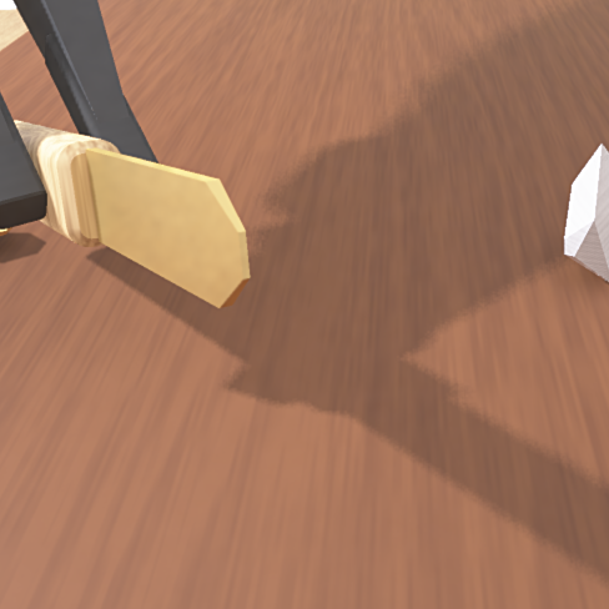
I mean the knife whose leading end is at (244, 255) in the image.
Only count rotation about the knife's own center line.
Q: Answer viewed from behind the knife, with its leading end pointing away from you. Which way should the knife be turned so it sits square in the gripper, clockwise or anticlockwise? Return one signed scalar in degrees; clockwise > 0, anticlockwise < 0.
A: 7

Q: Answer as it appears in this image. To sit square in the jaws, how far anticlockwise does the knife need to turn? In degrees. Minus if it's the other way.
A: 7

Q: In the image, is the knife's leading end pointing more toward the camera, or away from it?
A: Toward

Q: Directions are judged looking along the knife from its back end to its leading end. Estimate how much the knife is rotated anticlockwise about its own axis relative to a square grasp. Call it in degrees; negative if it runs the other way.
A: 7

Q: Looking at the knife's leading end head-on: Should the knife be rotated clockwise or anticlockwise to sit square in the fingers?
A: Anticlockwise
